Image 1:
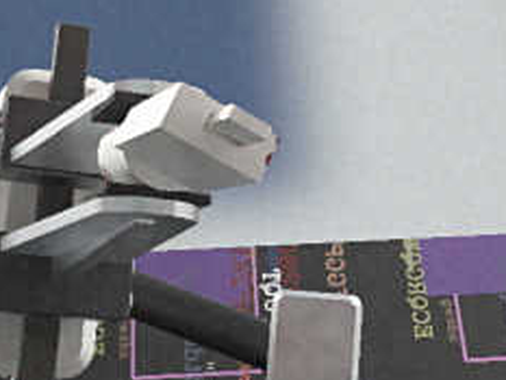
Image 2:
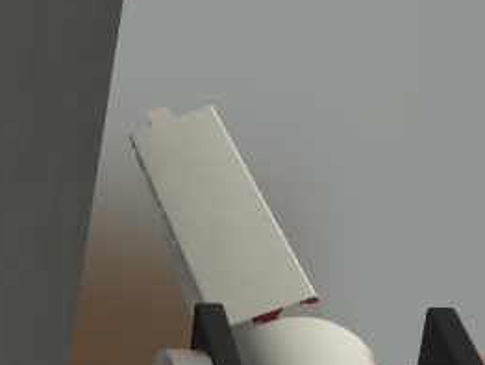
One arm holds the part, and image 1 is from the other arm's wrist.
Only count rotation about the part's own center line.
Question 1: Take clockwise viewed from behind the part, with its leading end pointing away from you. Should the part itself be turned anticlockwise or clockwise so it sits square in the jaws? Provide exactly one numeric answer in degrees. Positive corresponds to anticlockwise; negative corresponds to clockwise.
-21
